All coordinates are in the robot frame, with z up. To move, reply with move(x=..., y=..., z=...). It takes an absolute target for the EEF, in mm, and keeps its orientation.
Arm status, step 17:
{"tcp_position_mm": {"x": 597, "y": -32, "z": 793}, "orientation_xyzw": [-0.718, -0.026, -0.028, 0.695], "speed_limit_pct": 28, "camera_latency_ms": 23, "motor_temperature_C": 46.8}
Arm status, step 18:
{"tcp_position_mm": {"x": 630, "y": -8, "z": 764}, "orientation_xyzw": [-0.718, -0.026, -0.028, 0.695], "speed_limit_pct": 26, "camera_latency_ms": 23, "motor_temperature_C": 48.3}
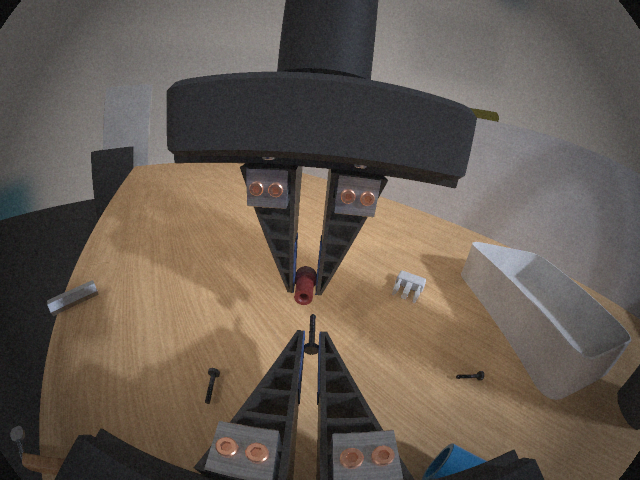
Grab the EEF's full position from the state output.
{"x": 630, "y": -8, "z": 764}

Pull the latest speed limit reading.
26%

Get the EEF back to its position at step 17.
move(x=597, y=-32, z=793)

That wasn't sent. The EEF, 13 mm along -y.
move(x=630, y=-21, z=764)
